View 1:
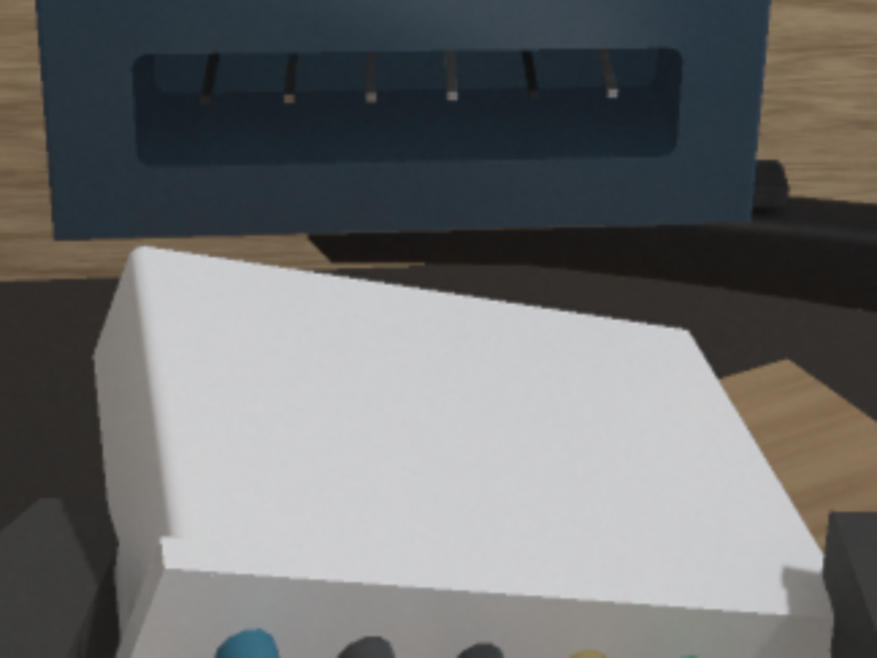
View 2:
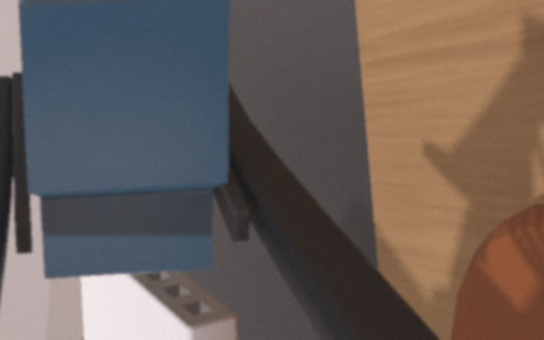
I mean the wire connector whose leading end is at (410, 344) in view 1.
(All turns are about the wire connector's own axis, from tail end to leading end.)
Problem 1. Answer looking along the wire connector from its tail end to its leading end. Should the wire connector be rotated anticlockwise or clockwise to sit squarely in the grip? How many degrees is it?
anticlockwise, 19 degrees
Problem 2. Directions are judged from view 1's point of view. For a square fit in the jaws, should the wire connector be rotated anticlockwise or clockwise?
anticlockwise
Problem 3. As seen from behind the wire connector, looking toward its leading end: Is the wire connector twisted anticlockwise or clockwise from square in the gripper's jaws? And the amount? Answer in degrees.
clockwise, 19 degrees
